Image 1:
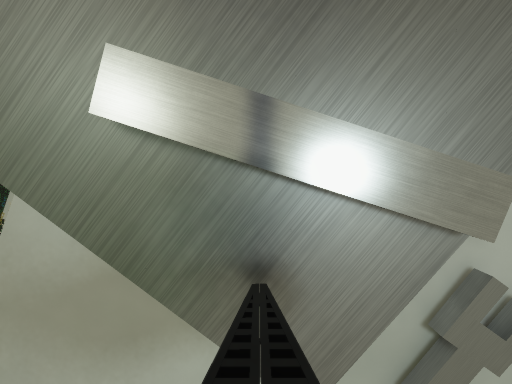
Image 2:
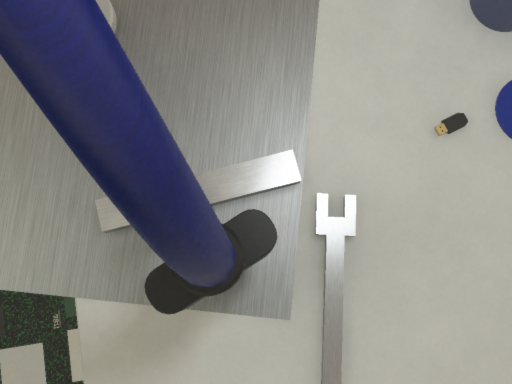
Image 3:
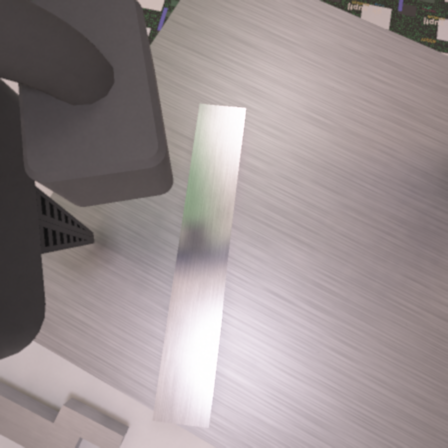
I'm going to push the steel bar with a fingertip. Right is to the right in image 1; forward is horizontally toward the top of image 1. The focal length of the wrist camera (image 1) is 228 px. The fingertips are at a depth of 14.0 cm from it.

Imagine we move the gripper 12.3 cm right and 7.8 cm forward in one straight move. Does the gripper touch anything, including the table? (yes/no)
yes

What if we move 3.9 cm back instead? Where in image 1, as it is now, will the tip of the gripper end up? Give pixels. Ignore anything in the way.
[259, 351]

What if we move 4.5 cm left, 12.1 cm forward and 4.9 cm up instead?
[135, 37]
